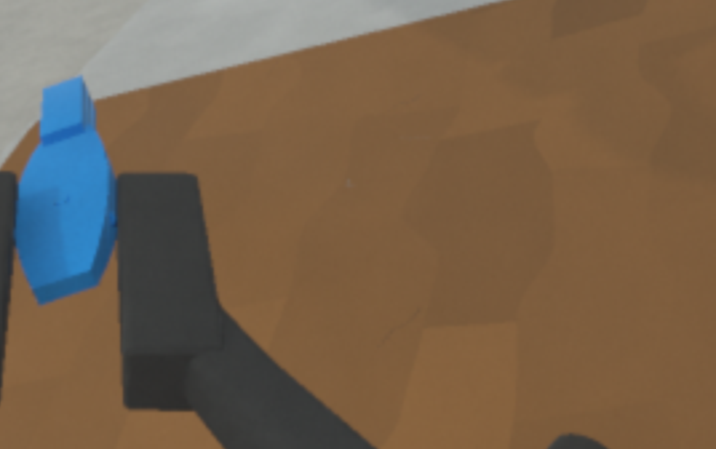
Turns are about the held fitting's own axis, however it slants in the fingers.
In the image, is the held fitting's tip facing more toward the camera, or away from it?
Away
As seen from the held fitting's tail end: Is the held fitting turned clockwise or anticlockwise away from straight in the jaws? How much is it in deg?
21.6° anticlockwise
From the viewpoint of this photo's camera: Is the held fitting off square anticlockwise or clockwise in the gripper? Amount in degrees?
21.6° anticlockwise
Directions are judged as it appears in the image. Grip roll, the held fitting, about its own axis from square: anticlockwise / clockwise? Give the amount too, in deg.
21.6° anticlockwise
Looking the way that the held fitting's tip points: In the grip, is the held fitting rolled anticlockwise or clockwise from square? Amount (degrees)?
21.6° anticlockwise
